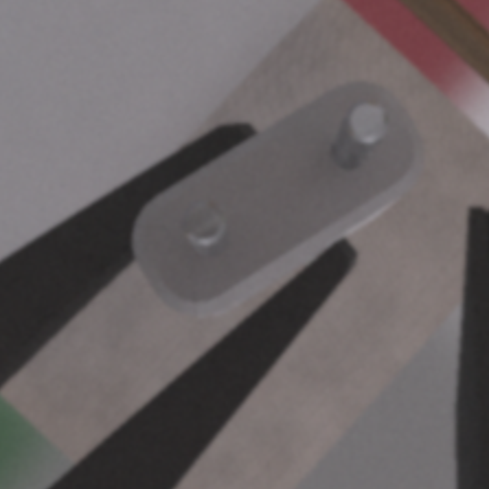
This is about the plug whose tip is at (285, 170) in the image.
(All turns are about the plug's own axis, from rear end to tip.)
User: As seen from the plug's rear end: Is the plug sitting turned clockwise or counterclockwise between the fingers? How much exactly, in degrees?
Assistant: counterclockwise, 8°

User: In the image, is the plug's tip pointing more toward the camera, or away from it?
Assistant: toward

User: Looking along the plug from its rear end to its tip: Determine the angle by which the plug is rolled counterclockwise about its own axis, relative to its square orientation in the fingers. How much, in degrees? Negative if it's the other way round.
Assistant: 8
